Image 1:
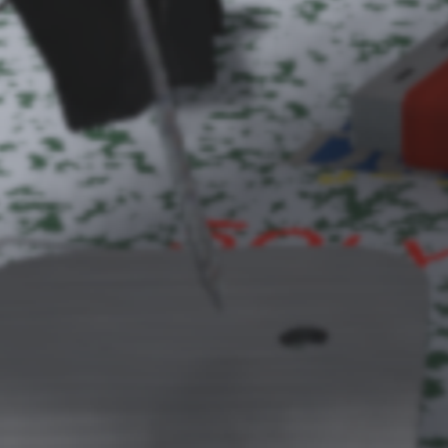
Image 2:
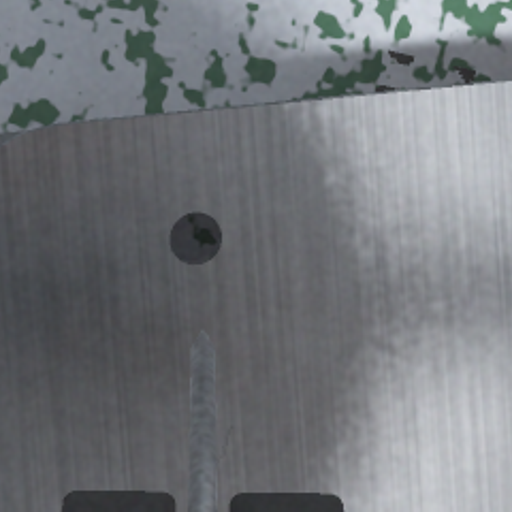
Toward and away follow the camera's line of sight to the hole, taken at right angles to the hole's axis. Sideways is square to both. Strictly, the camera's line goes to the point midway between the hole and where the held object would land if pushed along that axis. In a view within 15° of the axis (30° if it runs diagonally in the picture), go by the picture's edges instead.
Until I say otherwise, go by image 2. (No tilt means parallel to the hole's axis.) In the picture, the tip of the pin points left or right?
right
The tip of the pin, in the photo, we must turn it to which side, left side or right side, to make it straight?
left
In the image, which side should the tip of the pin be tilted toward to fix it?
Left
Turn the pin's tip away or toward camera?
away
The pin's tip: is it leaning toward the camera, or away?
toward
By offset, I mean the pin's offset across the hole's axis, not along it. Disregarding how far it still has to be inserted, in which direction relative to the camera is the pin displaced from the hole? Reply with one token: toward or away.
away
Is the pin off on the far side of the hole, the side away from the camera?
Yes
